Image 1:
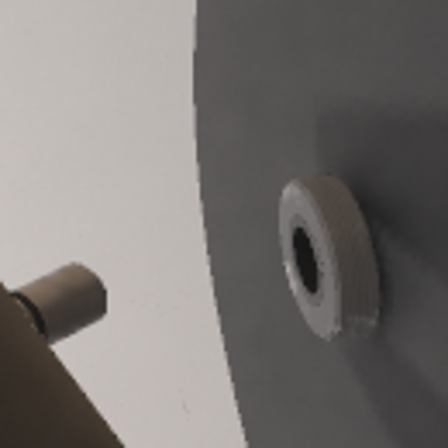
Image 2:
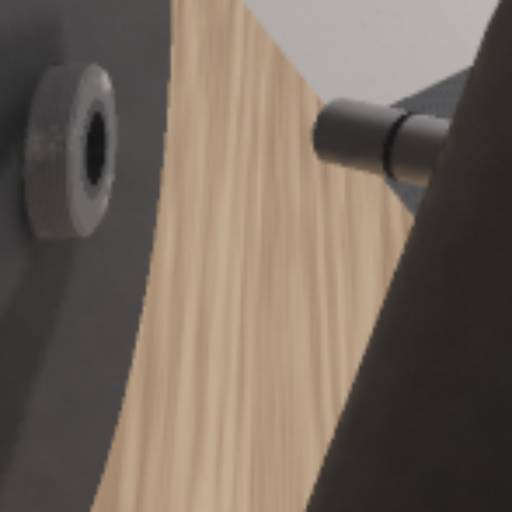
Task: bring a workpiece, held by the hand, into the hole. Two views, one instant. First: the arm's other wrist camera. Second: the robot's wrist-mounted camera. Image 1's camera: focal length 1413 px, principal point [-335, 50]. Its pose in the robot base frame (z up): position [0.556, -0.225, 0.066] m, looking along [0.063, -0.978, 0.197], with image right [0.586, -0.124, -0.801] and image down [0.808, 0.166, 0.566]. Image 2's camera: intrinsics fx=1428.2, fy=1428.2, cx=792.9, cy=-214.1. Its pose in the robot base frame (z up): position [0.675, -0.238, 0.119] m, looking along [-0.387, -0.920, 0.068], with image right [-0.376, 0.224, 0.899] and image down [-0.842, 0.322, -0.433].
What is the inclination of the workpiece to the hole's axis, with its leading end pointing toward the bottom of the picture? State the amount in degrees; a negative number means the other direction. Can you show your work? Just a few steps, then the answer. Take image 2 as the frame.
Leading end at [326, 127]
10 mm back along its center line: [411, 147]
If it were straight, that would be at [431, 122]
The difference has a component of 23.8 px toward the bottom of the picture
At about 10.55 px/mm, that's 23.8 / 10.55 = 2.3 mm
Its back end leans asin(2.3 / 10) = 13° that way, so its leading end points toward the top of the picture
So: -13
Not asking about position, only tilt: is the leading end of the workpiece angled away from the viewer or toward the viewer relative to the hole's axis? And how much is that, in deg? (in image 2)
31° away
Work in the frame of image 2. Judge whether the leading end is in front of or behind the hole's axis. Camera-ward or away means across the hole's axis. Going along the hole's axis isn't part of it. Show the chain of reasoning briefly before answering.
Image 2: leading end at [326, 127], hole at [95, 148]
Image 1: leading end at [90, 288], hole at [306, 260]
Let g be the gap along the axis, d the offset away from image 2's camera, and s the offset downward in image 2
s ≈ -0.8 mm
In image 2 it looks 20.4 mm out along the axis: 0.97 g + 0.25 d = 20.4
In image 1 it looks -0.1 mm across the axis (down is positive): -0.79 d - 0.62 s = -0.1
Solving: g = 20.8 mm, d = 0.8 mm
So: behind
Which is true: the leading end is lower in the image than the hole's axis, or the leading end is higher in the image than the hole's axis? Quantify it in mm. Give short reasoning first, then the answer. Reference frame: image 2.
Leading end at [326, 127], hole at [95, 148]
Gap along the axis ≈ 20.8 mm
Pushed straight in, it lands at [98, 139]
Its miss has a component of 8.7 px toward the top of the picture
Scale that way ≈ 10.88 px/mm
Offset = 8.7 / 10.88 = 0.8 mm
So: 0.8 mm higher
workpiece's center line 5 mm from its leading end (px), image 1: [54, 306]
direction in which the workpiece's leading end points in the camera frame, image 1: [0.86, -0.29, 0.42]
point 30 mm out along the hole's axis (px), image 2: [423, 131]
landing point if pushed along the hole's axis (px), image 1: [302, 259]
